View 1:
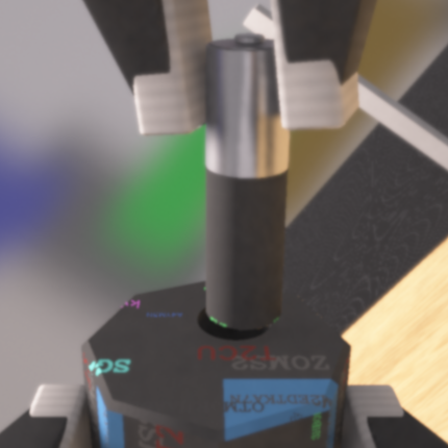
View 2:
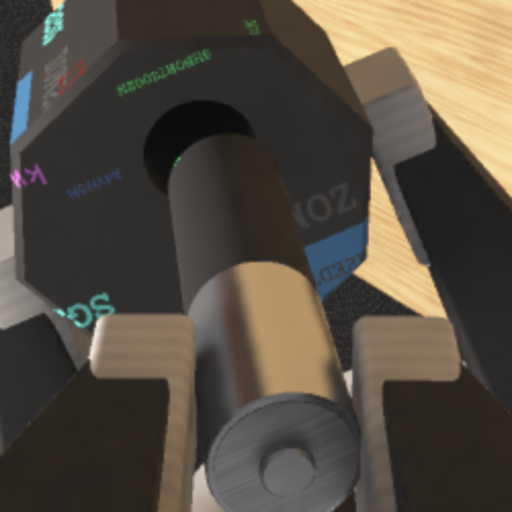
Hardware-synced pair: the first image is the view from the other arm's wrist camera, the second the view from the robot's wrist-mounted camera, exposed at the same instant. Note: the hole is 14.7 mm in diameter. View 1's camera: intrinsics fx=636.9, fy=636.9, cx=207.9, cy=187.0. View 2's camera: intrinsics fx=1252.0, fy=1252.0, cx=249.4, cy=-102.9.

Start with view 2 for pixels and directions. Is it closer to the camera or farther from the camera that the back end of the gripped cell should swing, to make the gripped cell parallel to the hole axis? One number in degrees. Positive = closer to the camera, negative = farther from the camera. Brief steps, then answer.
If it were straight, the gripped cell would be seen about 29° from end-on
It's seen about 29° from end-on
Its back end leans 29 - 29 = 0°
Final answer: 0
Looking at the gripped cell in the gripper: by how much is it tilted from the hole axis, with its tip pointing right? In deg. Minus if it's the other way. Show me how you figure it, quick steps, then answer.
Tip at (225, 183)
50 mm back along its center line: (286, 464)
If it were straight, that would be at (286, 464)
The difference has a component of 0.0 px left
At about 11.43 px/mm, that's 0.0 / 11.43 = 0.0 mm
Its back end leans asin(0.0 / 50) = 0° that way
Final answer: 0
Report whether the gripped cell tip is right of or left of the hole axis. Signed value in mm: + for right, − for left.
2.2
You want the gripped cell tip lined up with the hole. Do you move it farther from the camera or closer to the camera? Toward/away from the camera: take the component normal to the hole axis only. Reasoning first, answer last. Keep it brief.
View 2: tip at (225, 183), hole at (200, 152)
View 1: tip at (243, 310), hole at (234, 319)
Let g be the gap along the axis, d the offset away from view 2's camera, and s the offset to the right in view 2
s ≈ 2.2 mm
In view 2 it looks 4.4 mm out along the axis: 0.47 g + 0.88 d - 0.01 s = 4.4
In view 1 it looks 1.7 mm out along the axis: 0.85 g - 0.52 d - 0.08 s = 1.7
Solving: g = 4.0 mm, d = 2.9 mm
Final answer: closer
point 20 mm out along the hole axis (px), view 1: (235, 226)
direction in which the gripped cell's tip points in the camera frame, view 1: [0.00, 0.94, 0.34]
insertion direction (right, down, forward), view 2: [-0.13, -0.27, 0.95]
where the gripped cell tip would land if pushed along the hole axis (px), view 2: (221, 168)
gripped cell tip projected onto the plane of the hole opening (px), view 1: (243, 328)
